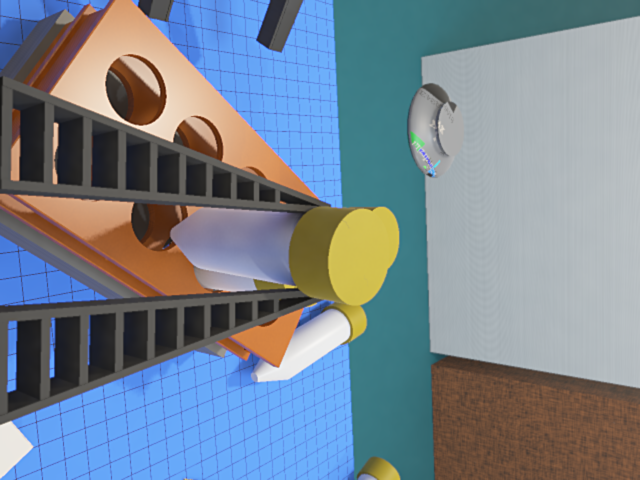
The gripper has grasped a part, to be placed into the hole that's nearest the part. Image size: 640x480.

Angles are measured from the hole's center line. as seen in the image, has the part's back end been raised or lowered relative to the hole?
it's been lowered.
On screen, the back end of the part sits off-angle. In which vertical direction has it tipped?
Down
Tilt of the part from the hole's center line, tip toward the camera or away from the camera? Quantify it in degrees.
Away, 2°
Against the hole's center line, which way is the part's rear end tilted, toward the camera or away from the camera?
Toward
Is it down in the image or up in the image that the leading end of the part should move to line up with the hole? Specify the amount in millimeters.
Up, 5.7 mm
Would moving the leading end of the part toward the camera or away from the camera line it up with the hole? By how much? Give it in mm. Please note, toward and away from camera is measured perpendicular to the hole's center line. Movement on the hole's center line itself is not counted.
Toward, 5.1 mm
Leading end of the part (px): (176, 233)
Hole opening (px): (160, 217)
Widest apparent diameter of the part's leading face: 15 px
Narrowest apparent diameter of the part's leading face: 13 px
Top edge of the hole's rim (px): (161, 184)
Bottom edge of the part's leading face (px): (176, 241)
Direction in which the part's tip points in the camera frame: [-0.73, -0.08, 0.67]
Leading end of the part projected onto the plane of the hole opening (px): (172, 233)
